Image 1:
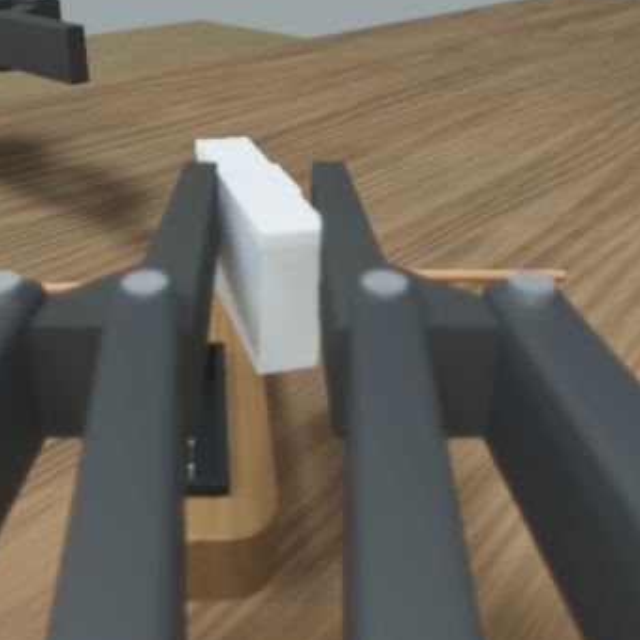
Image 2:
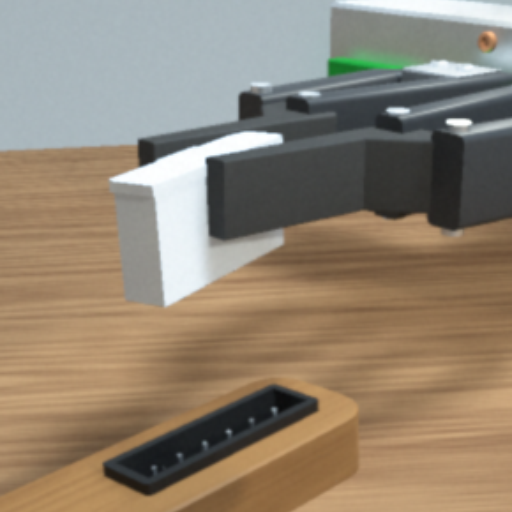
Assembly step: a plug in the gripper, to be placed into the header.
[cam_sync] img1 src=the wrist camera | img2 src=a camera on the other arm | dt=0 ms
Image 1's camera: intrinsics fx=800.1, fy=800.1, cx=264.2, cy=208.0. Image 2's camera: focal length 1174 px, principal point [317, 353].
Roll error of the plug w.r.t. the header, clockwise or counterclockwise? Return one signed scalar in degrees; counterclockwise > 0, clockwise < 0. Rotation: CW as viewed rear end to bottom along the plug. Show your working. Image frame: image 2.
Across its bottom, its midline runs from [190, 268] to [228, 274]
Matched to the header, that would run from [193, 267] to [225, 275]
So it's rolled about 13° counterclockwise
=> 13
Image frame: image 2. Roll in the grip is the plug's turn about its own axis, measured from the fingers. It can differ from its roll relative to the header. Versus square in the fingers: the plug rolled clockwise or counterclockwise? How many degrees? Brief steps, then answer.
Across its bottom, its midline runs from [190, 268] to [228, 274]
Square in the fingers, that would run from [195, 266] to [224, 276]
So it's rolled about 16° counterclockwise
=> Counterclockwise, 16 degrees
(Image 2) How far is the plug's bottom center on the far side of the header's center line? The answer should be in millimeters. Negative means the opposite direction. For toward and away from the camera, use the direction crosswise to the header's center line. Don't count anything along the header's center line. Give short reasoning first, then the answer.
Image 2: bottom at [209, 271], header at [216, 429]
Image 1: bottom at [250, 305], header at [192, 404]
Let g be the gap along the axis, d the offset away from image 2's camera, and s the offset to the right in image 2
s ≈ 1.0 mm
In image 2 it looks 29.0 mm out along the axis: 0.9 g + 0.44 d = 29.0
In image 1 it looks 15.1 mm out along the axis: 0.81 g - 0.4 d - 0.43 s = 15.1
Solving: g = 25.7 mm, d = 13.3 mm
=> 13.3
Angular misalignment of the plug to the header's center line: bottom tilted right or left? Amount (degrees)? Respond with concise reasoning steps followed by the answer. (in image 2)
Bottom at [209, 271]
20 mm back along its center line: [201, 164]
If it were straight, that would be at [201, 164]
The difference has a component of 0.1 px right
At about 5.67 px/mm, that's 0.1 / 5.67 = 0.0 mm
Its rear end leans asin(0.0 / 20) = 0° that way
=> 0 degrees
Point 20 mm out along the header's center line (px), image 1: [191, 307]
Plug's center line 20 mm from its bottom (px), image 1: [253, 187]
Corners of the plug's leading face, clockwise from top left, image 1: [198, 256], [243, 251], [317, 367], [258, 376]
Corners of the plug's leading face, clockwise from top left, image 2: [125, 301], [247, 240], [283, 245], [165, 308]
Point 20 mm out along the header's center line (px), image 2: [208, 326]
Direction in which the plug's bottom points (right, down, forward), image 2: [0.03, 0.92, 0.38]
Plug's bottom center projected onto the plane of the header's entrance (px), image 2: [218, 398]
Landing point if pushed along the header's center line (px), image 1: [246, 437]
